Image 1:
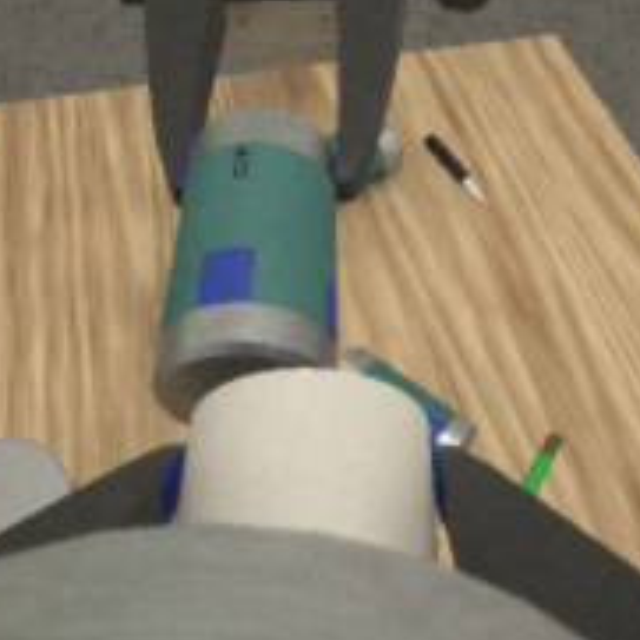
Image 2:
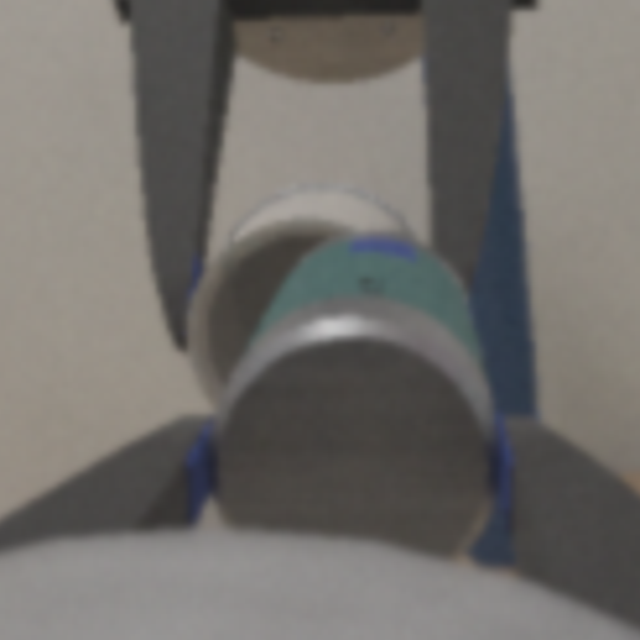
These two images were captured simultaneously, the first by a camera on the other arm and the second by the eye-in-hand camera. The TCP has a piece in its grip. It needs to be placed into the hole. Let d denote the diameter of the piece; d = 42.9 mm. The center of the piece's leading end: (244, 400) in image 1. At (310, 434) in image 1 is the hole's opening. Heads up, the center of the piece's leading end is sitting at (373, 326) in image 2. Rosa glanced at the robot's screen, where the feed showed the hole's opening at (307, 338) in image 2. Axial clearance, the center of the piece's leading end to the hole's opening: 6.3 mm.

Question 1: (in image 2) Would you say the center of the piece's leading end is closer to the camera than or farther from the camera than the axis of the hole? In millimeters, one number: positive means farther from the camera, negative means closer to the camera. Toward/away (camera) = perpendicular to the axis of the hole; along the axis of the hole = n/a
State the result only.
-8.6
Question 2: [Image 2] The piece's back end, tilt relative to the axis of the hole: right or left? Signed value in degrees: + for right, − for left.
0
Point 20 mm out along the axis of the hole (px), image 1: (312, 361)
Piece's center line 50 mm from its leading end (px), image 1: (257, 239)
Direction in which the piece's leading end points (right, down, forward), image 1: [0.01, 0.79, -0.61]
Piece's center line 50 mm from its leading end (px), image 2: (362, 398)
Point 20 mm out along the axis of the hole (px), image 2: (297, 366)
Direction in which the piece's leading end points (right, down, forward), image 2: [0.01, -0.16, 0.99]
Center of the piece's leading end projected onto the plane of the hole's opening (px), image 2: (374, 318)
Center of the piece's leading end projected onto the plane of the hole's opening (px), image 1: (242, 425)
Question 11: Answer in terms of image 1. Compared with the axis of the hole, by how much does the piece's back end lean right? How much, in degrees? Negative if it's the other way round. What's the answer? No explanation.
-1
